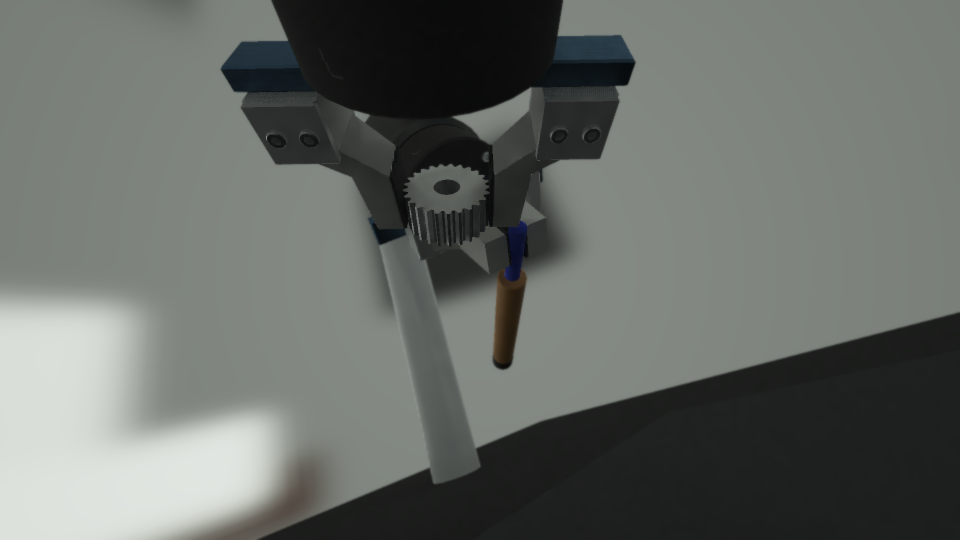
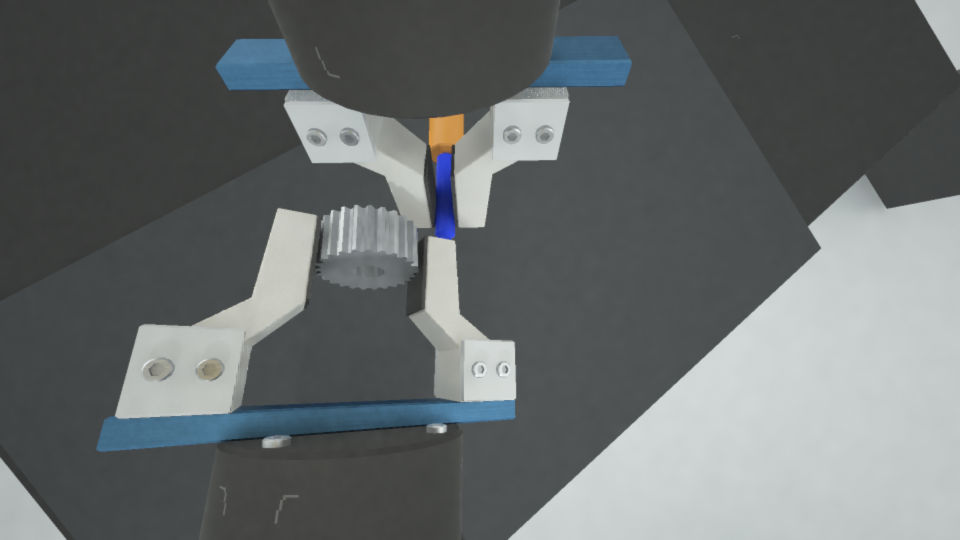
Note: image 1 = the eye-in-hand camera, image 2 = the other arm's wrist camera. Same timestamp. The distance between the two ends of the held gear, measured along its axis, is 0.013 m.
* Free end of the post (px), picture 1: [518, 224]
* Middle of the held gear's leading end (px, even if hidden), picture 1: [448, 219]
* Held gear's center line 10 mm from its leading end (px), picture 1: [447, 195]
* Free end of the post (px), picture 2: [445, 238]
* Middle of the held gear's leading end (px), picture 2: [370, 231]
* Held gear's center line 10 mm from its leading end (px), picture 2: [369, 261]
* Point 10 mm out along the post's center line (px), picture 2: [444, 266]
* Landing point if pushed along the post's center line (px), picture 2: [370, 224]
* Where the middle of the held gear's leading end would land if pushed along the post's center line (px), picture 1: [449, 224]
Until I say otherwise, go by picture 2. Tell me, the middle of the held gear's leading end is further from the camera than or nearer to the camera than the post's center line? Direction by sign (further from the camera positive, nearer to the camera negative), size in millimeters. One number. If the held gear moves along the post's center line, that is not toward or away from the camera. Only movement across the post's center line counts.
-8
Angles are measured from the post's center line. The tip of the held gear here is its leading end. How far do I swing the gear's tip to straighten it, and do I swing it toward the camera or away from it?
6°, toward the camera
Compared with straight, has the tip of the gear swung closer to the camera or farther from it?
farther
